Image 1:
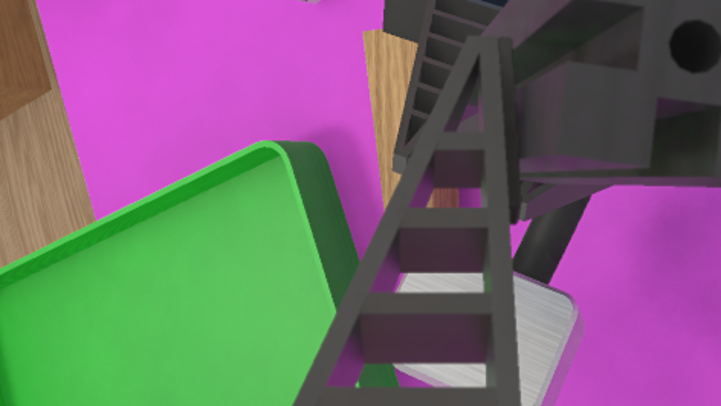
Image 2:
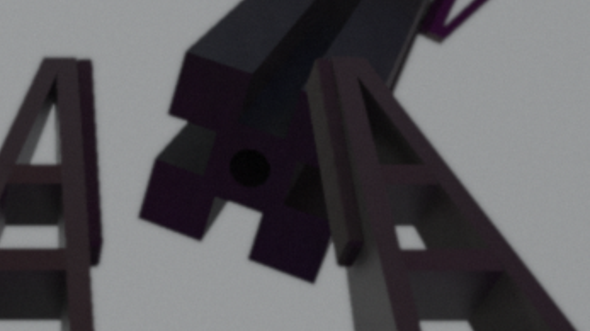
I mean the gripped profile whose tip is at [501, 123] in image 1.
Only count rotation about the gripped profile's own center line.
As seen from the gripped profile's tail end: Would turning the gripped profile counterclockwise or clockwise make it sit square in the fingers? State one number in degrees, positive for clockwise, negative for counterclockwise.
-7.8

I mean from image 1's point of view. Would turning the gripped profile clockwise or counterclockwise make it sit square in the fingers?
Counterclockwise

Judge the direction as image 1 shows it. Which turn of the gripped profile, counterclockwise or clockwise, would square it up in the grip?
Counterclockwise

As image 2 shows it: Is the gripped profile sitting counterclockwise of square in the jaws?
Yes
